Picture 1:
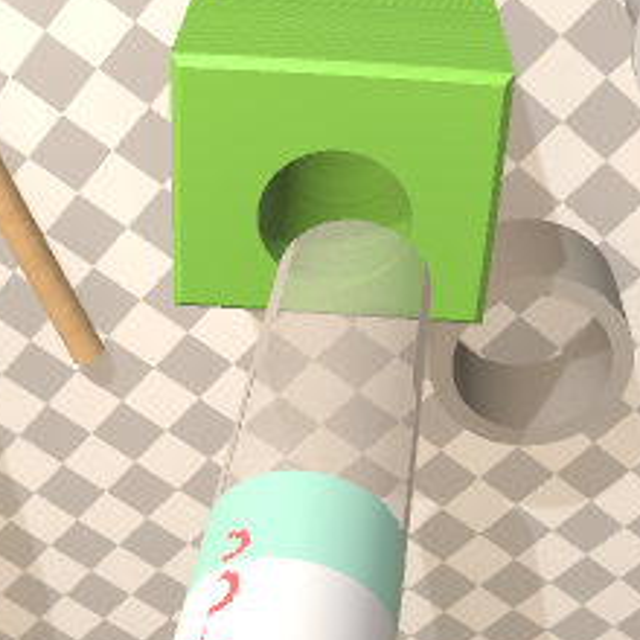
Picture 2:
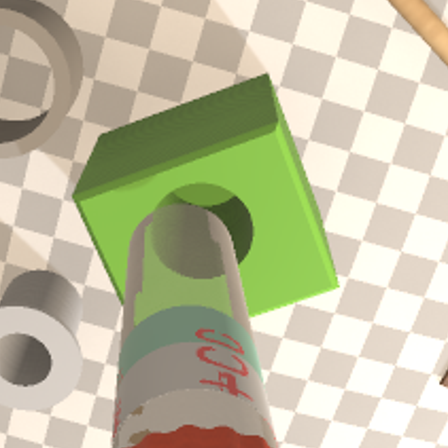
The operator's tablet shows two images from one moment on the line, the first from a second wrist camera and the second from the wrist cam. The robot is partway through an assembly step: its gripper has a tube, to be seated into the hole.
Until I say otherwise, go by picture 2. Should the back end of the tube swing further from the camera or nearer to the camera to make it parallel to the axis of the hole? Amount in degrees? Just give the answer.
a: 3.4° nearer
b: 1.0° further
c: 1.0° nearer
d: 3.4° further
d

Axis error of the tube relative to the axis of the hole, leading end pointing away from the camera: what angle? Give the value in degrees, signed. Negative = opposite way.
+3.4

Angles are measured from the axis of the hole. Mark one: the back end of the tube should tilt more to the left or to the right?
left

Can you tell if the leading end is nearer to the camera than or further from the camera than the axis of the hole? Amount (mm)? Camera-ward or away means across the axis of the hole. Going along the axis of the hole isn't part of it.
1 mm nearer

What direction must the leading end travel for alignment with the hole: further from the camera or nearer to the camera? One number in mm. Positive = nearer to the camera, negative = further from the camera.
-1

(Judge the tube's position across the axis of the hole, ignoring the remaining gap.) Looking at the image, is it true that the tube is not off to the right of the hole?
Yes

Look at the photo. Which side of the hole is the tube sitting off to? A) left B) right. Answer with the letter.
A
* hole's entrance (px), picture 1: [334, 220]
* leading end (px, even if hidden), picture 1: [354, 283]
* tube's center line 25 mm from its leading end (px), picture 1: [334, 391]
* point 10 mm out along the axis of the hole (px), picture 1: [333, 254]
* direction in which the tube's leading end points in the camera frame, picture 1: [0.18, -0.58, 0.80]
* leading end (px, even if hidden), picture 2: [180, 252]
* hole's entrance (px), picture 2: [201, 232]
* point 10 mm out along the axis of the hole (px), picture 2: [200, 249]
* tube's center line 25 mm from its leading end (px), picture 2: [184, 298]
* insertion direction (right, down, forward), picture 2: [0.03, -0.31, 0.95]
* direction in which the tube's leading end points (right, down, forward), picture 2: [-0.03, -0.25, 0.97]
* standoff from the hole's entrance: 14 mm
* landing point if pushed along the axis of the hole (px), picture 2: [183, 227]
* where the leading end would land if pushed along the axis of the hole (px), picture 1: [355, 235]

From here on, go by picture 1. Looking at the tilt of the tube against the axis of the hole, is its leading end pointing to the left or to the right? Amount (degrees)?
4.7° right

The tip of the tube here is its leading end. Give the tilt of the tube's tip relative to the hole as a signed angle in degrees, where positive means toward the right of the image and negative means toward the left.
+4.7°
